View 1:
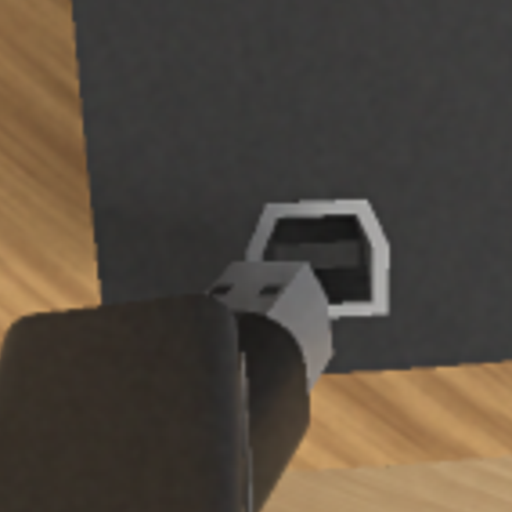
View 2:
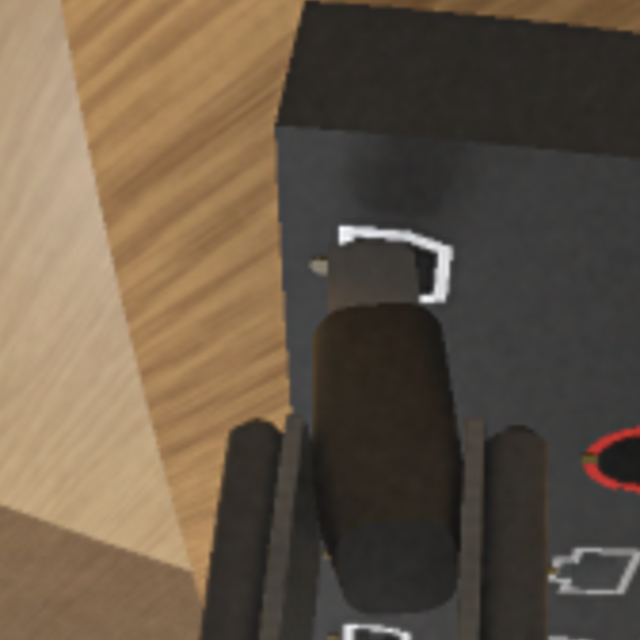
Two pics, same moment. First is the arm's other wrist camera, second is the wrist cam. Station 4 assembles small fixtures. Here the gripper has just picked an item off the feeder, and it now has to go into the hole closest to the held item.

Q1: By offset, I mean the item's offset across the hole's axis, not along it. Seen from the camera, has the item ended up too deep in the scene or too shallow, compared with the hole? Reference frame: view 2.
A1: Too shallow

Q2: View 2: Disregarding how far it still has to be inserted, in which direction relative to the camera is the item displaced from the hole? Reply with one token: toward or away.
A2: toward

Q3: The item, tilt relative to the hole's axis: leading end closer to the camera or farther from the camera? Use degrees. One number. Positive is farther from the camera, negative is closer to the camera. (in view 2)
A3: 18

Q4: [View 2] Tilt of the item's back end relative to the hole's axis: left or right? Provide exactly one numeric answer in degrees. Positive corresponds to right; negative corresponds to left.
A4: 6

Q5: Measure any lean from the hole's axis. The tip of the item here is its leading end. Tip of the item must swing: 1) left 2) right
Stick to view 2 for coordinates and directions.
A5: 2
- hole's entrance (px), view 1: (317, 261)
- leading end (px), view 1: (276, 306)
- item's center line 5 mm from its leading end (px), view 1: (254, 335)
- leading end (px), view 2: (373, 277)
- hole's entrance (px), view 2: (394, 269)
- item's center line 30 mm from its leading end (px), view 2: (393, 526)
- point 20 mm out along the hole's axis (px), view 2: (376, 460)
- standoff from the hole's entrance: 3.8 mm
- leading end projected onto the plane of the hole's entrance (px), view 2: (377, 244)
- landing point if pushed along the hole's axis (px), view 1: (275, 281)
